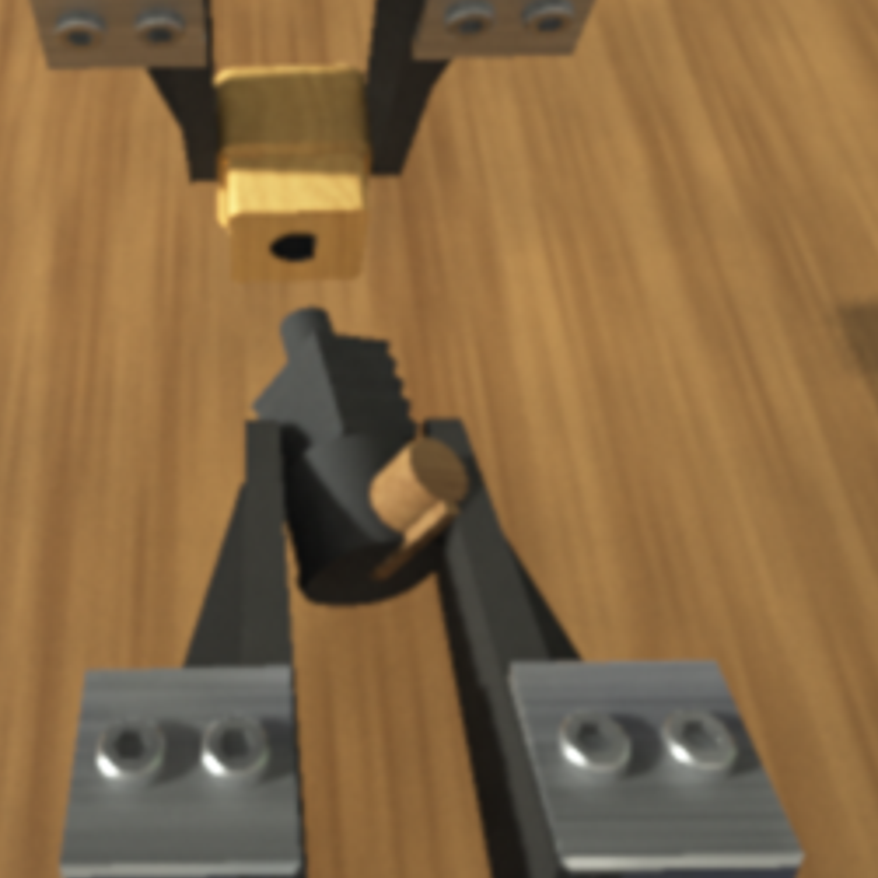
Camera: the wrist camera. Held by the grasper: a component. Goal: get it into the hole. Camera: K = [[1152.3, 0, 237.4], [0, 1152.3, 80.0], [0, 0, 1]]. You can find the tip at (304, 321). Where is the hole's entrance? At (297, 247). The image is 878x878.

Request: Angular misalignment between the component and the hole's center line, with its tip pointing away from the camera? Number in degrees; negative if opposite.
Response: 6
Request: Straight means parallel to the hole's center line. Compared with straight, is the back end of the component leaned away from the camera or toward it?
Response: Toward the camera
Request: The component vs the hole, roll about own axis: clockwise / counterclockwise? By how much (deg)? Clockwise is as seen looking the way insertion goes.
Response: Can't tell exactly from this view: probably between 39° clockwise and 8° clockwise. A closer look or another angle would help.
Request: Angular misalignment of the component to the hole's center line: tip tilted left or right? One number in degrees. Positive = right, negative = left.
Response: -10
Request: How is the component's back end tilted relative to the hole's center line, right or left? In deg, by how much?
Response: 10° right
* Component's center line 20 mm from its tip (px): (345, 464)
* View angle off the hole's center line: 59°
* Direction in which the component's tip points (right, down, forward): [-0.19, -0.68, 0.70]
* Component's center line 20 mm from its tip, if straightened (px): (315, 475)
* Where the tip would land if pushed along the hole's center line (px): (298, 242)
